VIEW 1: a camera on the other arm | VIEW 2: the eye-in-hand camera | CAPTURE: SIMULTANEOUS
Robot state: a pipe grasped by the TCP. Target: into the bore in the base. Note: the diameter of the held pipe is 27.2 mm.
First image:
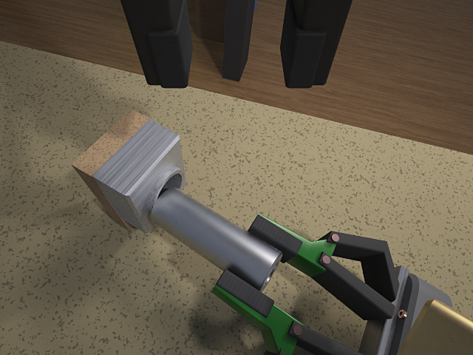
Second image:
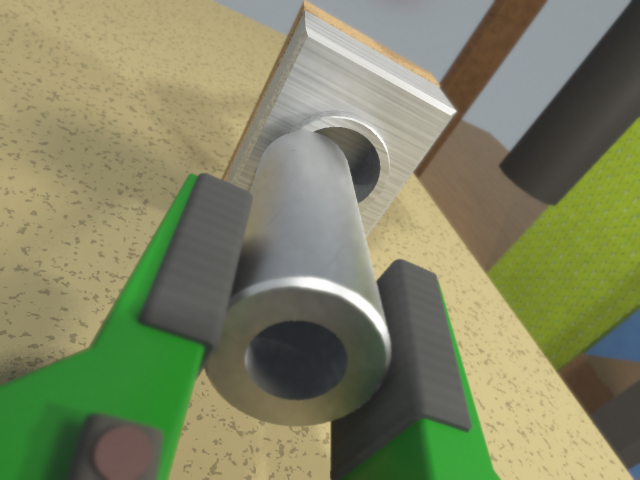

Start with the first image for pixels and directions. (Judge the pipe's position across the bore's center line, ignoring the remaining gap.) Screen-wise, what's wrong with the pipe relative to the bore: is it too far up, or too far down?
It's too far down on the screen.
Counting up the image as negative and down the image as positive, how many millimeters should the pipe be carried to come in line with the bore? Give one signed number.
-8.8 mm
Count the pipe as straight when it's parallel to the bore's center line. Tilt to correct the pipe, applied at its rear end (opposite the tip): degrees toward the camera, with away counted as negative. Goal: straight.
-9°
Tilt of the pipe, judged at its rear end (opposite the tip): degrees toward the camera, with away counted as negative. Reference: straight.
9°
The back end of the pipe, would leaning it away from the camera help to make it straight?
Yes
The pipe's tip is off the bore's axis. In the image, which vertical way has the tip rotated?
Up
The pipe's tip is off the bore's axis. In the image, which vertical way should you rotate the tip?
Down
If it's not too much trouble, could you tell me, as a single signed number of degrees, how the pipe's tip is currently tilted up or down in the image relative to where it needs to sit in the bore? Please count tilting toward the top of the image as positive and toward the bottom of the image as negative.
+2°
